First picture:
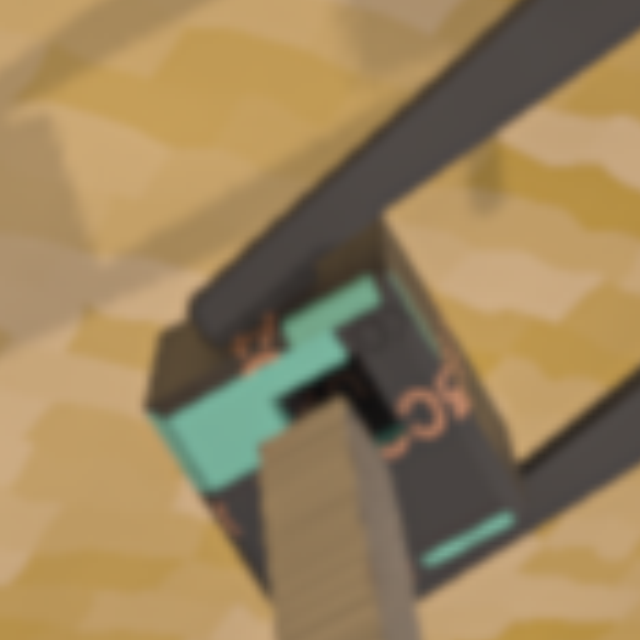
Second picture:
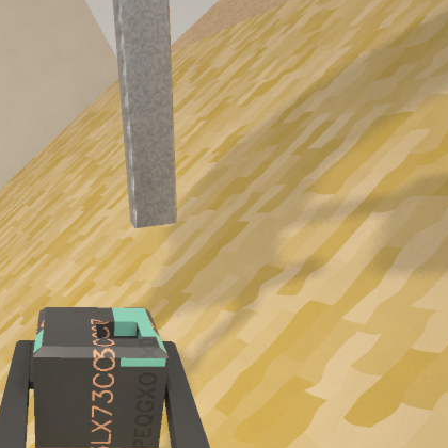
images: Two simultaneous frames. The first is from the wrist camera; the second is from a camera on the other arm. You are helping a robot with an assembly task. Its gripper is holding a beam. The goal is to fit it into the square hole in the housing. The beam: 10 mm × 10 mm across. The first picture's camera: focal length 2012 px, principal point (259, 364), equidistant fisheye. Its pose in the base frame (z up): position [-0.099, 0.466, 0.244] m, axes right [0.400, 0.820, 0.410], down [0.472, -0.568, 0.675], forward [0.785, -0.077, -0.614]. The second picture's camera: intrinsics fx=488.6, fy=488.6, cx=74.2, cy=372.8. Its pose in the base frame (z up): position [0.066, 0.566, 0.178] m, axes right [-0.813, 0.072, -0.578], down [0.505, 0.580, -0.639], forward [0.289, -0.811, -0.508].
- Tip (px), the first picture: (323, 459)
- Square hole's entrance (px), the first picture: (338, 417)
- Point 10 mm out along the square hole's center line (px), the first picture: (340, 450)
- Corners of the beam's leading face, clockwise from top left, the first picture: (254, 445), (342, 397), (391, 472), (306, 518)
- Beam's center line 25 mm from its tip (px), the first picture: (344, 598)
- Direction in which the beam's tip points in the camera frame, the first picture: [-0.04, -0.45, 0.89]
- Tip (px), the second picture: (153, 221)
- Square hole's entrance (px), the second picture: (118, 329)
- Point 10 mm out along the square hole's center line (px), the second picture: (120, 294)
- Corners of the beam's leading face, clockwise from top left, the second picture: (130, 221), (169, 215), (177, 222), (135, 228)
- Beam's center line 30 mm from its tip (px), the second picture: (144, 78)
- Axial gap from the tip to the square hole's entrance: 28.9 mm
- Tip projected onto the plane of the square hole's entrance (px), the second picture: (143, 332)
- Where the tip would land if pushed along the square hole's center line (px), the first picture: (321, 362)

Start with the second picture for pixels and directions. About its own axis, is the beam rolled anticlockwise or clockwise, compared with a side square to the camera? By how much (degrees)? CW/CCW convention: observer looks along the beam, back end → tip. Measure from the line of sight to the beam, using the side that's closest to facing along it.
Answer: Anticlockwise, 8 deg

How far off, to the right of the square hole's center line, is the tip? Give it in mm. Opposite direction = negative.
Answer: 6.9

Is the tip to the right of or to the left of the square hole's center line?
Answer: Right

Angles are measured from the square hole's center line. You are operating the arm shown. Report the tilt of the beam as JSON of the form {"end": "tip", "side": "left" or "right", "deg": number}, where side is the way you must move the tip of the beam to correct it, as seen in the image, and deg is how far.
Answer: {"end": "tip", "side": "left", "deg": 8}

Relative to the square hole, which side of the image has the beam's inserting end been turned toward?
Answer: Right

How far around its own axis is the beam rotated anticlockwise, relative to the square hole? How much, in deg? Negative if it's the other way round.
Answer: 0

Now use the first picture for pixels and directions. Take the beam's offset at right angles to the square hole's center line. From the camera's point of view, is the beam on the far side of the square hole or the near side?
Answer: The near side

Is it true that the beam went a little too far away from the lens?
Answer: No
